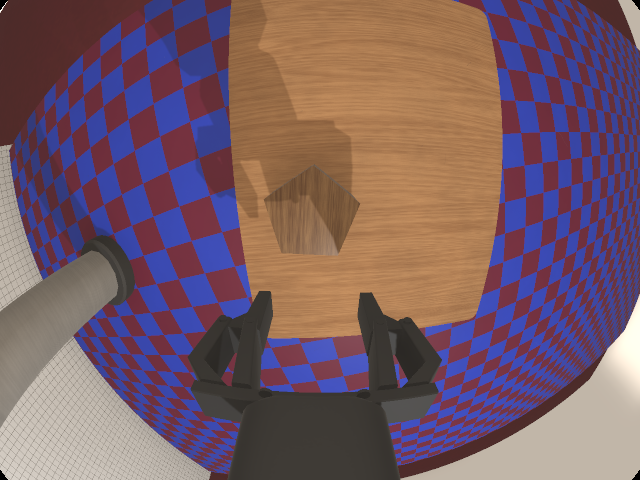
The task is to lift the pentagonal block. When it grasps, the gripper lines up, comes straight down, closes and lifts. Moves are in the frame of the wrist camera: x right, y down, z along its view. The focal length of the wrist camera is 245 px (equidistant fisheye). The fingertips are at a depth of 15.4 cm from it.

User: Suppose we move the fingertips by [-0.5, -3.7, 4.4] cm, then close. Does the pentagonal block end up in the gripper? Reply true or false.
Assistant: true

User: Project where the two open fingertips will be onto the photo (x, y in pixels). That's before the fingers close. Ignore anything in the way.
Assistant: [276, 245] and [345, 246]

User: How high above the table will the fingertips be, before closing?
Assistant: 2.4 cm
